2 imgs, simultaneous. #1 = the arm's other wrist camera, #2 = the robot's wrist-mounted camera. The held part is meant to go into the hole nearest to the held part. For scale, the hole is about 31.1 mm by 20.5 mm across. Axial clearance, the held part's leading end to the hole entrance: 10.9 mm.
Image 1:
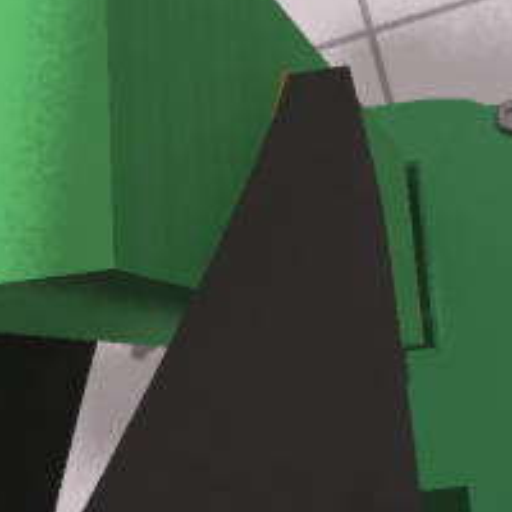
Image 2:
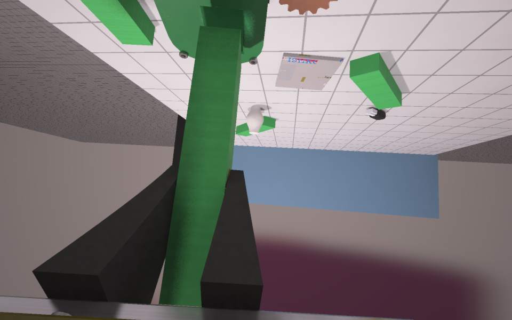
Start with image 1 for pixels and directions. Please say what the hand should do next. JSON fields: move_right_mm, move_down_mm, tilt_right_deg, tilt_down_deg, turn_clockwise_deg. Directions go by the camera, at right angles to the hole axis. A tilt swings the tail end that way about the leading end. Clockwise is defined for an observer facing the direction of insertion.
{"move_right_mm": 0.0, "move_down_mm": 0.0, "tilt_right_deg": 0, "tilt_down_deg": 0, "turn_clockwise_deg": 0}
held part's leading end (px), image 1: (353, 255)
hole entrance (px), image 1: (365, 262)
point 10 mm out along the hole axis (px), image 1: (354, 256)
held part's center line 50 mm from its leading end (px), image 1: (271, 211)
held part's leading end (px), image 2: (222, 48)
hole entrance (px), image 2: (224, 32)
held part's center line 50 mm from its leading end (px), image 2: (213, 132)
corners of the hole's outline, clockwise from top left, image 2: (202, 7), (242, 11), (242, 52), (210, 49)
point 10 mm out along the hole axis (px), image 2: (223, 47)
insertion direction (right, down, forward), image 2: [0.07, -0.97, 0.25]
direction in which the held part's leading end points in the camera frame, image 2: [0.07, -0.97, 0.24]
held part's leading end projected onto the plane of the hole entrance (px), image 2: (224, 32)
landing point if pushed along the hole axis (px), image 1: (365, 262)
